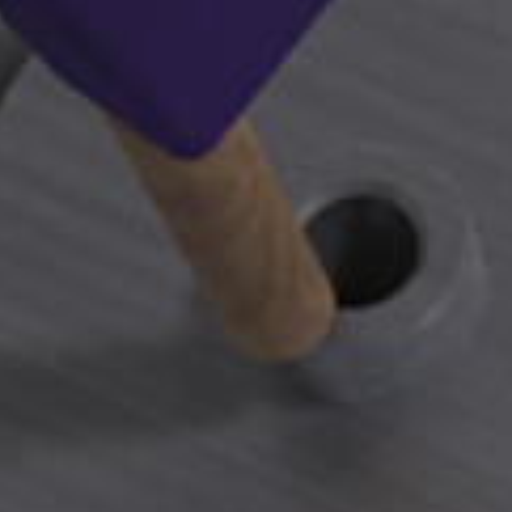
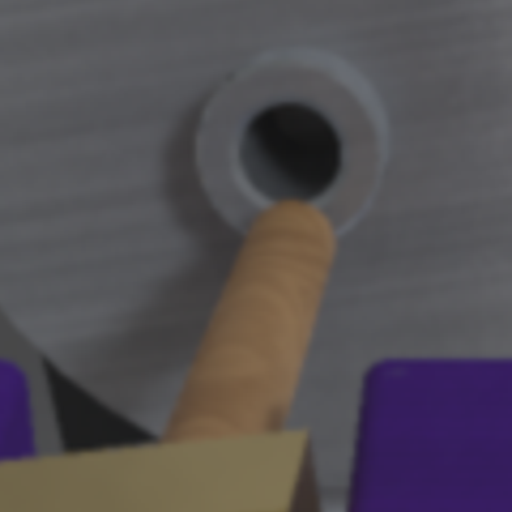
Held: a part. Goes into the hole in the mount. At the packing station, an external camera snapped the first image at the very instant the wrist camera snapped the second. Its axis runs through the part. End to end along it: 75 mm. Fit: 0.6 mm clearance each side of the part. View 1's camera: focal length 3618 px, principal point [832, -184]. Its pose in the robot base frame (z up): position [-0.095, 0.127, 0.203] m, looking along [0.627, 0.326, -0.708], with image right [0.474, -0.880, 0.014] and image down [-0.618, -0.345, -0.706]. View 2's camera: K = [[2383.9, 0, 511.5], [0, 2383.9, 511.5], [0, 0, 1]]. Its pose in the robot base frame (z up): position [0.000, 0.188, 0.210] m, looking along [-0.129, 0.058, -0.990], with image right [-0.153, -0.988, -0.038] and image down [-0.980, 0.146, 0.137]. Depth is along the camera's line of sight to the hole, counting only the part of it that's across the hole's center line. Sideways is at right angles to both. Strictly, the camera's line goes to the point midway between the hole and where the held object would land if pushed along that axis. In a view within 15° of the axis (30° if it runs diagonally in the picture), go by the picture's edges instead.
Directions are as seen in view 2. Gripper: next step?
Swing the part's rear end 2 degrees toward the top of the picture, pivoting on its leading end. Move the part 0.0059 m toward the top of the picture. Then push it straight in.
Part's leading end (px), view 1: [279, 311]
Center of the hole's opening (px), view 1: [353, 246]
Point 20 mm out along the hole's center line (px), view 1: [282, 63]
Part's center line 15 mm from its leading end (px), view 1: [213, 187]
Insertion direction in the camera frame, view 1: [0.08, 0.57, 0.82]
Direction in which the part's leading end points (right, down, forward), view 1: [0.10, 0.54, 0.83]
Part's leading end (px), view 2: [291, 243]
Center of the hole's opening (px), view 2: [289, 155]
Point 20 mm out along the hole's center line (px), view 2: [259, 214]
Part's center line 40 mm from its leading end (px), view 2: [224, 431]
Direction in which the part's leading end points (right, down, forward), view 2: [0.01, -0.36, 0.93]
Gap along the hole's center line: 0.0017 m
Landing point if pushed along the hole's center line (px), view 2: [293, 238]
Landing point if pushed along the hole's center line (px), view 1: [285, 324]

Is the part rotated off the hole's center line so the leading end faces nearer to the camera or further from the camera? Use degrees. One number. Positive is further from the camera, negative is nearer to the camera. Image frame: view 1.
1
